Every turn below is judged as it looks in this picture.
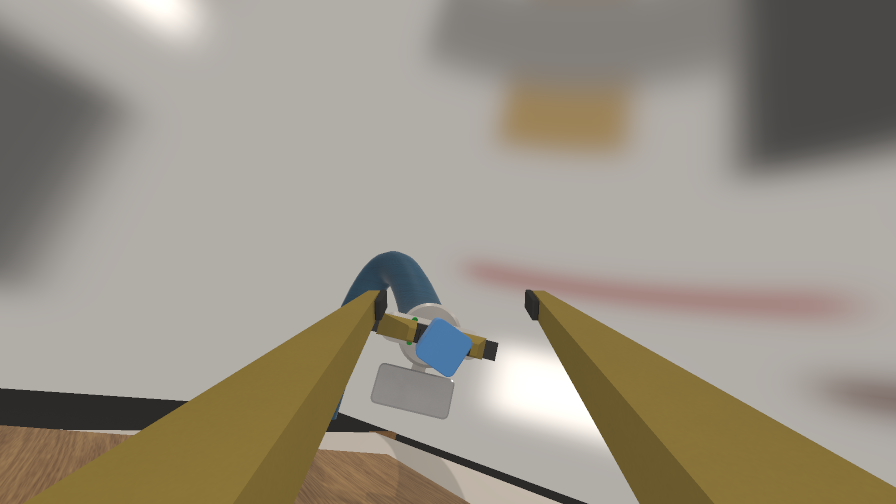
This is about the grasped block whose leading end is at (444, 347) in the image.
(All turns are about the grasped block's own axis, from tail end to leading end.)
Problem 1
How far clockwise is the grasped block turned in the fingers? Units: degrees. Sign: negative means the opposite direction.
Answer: 21
